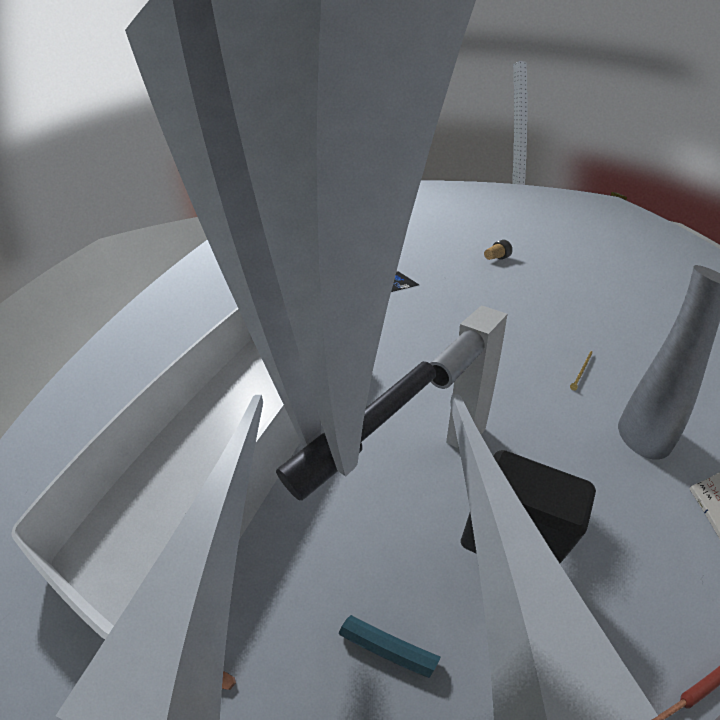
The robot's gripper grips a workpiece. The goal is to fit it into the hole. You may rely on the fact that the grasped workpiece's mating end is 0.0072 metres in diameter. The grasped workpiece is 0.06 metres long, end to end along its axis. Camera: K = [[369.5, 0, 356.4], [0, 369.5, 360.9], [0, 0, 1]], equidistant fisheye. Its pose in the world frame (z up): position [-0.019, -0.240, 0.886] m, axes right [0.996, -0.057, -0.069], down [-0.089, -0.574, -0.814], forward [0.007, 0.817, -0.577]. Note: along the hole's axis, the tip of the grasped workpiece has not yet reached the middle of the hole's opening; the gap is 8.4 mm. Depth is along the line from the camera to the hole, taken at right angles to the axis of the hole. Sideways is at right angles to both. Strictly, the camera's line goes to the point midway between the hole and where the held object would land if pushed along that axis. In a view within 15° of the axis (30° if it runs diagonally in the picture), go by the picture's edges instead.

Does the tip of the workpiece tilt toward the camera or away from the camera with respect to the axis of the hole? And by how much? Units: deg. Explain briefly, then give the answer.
Tip at (427, 370)
50 mm back along its center line: (316, 463)
If it were straight, that would be at (323, 461)
The difference has a component of 7.8 px away from the camera
At about 1.34 px/mm, that's 7.8 / 1.34 = 5.8 mm
Its back end leans asin(5.8 / 50) = 7° that way, so its tip points toward the camera
Answer: Toward, 7°
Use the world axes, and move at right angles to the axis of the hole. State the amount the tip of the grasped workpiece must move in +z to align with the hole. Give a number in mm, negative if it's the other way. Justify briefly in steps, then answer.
Move down in the image ≈ 4.0 mm, along [0.60, -0.59, -0.54]
Move away from the camera ≈ 6.4 mm, along [-0.39, 0.38, -0.84]
z: 4.0 × -0.54 + 6.4 × -0.84 = -7.5 mm
Answer: -7.5
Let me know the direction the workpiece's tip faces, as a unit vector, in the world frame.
[0.76, 0.65, 0.09]
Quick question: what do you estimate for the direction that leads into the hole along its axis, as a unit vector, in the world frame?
[0.70, 0.71, 0.00]
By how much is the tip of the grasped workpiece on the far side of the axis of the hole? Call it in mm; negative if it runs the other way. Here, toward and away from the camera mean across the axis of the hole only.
-6.4
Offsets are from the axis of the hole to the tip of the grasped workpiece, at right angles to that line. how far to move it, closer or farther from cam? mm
farther, 6.4 mm
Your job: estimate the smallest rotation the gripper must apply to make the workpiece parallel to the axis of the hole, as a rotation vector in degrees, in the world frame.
[-3, 3, 5]
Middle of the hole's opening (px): (438, 375)
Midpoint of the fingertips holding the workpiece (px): (329, 458)
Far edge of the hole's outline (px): (432, 381)
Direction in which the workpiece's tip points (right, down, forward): [0.71, -0.51, 0.49]
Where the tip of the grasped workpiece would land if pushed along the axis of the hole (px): (440, 358)
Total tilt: 7°
